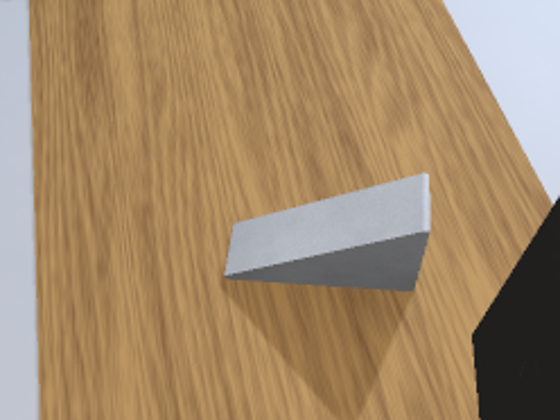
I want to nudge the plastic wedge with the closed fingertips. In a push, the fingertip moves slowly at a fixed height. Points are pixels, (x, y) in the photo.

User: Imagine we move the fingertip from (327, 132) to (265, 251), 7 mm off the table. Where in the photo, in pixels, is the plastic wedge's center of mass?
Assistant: (349, 241)

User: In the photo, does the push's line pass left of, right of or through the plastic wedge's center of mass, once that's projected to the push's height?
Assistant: Left of it

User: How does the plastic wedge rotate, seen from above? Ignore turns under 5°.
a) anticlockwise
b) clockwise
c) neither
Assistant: a
